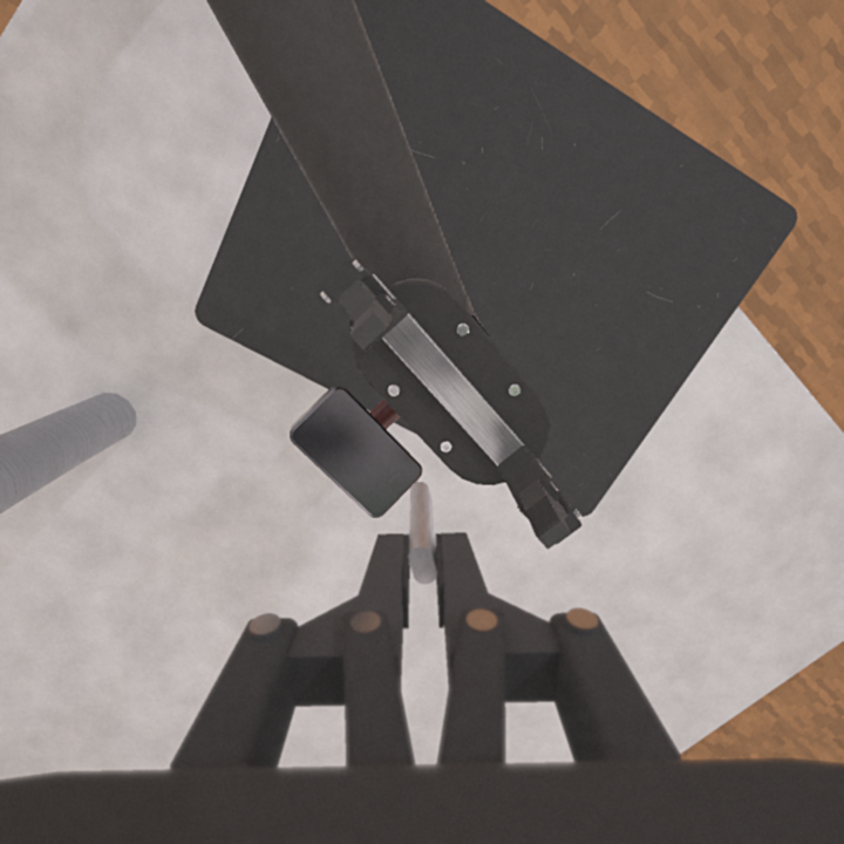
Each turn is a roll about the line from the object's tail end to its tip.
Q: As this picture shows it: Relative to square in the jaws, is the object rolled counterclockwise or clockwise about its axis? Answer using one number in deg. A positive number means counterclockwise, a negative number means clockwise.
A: 12.2
